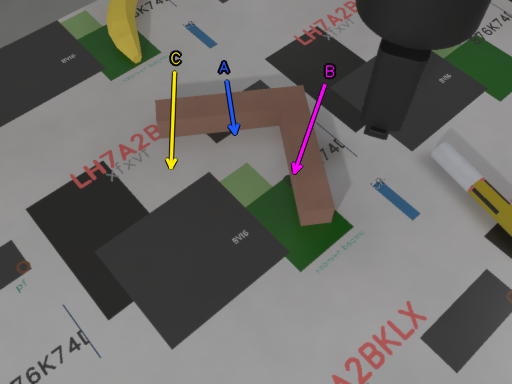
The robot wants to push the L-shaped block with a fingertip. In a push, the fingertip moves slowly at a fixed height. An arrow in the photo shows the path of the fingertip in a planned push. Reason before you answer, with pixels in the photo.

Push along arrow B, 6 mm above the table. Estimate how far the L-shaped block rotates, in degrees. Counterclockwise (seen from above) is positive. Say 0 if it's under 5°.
Center of mass: (262, 133)
Path: (324, 85) to (294, 172)
Looking along the push, its line passes 34 mm left of the center of mass.
Pushing on the left turns it clockwise.
Answer: -16
